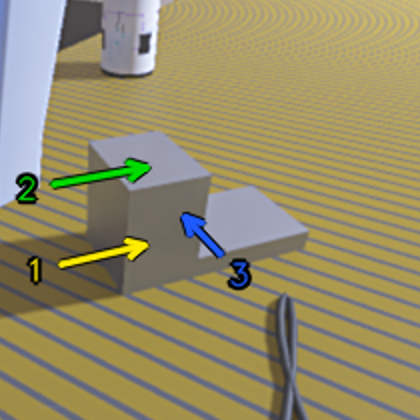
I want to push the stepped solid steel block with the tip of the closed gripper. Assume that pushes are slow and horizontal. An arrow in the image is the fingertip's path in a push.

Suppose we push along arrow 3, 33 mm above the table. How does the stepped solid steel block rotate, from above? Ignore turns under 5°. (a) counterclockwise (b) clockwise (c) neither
c
